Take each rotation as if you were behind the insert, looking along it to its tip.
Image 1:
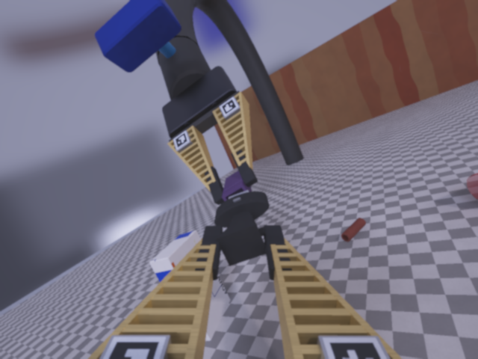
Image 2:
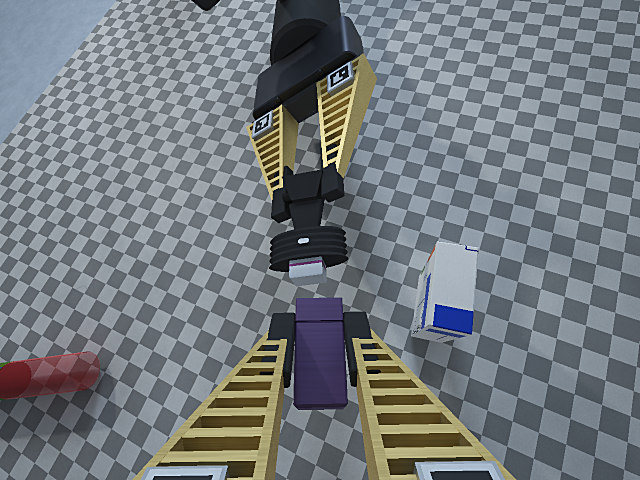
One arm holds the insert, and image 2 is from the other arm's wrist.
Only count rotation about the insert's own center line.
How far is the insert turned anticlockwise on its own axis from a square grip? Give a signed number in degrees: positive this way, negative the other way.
21
